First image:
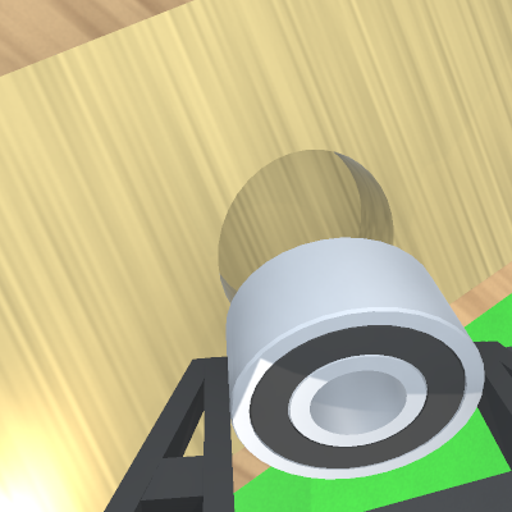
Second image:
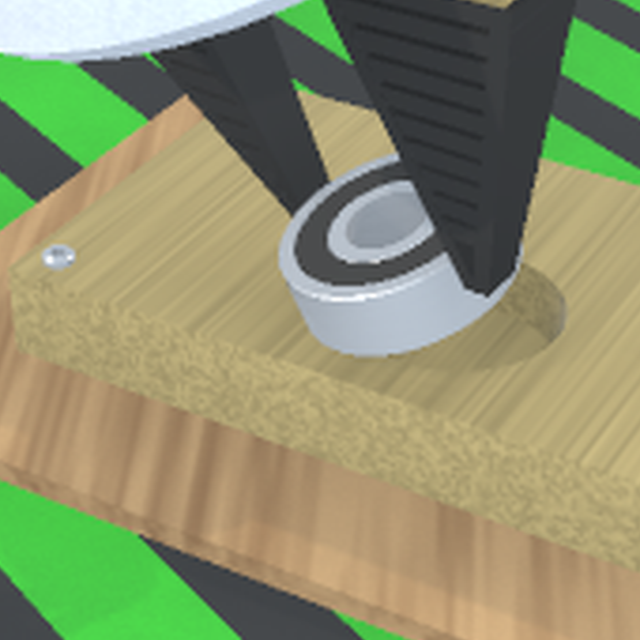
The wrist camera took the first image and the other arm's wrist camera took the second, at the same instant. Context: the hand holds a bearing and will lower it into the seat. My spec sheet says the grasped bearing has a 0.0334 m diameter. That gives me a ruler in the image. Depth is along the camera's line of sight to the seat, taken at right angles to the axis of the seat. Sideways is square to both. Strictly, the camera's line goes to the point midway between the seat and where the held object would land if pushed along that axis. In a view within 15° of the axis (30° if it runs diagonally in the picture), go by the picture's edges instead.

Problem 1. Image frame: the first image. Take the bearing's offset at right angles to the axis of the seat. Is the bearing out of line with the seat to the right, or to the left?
left

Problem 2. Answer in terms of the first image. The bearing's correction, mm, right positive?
5.3 mm

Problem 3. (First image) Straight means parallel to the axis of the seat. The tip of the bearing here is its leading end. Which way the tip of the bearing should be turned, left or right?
It should be turned to the left.

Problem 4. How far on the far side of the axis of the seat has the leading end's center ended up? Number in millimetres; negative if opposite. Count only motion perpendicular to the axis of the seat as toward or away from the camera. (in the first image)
+6.2

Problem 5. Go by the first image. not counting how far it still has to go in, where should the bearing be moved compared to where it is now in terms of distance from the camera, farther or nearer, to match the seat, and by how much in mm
nearer, 6.2 mm

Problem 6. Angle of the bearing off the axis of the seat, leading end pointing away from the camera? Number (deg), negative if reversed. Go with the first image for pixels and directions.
-9

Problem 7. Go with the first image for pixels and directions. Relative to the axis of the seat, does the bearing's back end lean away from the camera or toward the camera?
away
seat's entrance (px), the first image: (311, 244)
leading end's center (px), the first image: (332, 322)
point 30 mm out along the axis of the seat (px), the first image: (445, 389)
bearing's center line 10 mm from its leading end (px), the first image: (356, 397)
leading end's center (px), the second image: (412, 277)
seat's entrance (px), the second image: (453, 305)
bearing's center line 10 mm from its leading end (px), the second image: (388, 223)
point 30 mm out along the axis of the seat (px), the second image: (464, 126)
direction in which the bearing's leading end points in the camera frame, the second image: [0.34, 0.70, 0.63]
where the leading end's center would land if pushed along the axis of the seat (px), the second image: (410, 323)
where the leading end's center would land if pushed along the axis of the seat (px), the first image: (309, 291)
